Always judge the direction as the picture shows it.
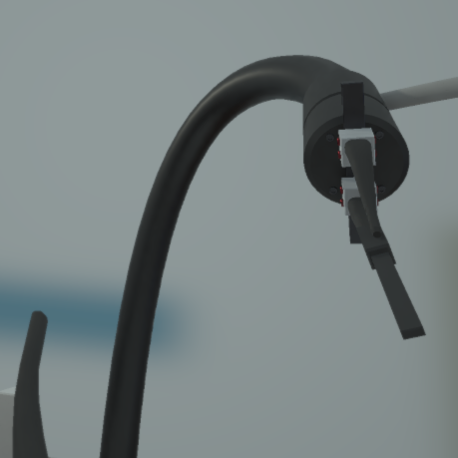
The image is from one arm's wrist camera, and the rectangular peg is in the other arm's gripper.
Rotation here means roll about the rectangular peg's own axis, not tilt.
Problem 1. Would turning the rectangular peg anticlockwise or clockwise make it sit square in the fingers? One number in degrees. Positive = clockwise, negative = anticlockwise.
+16
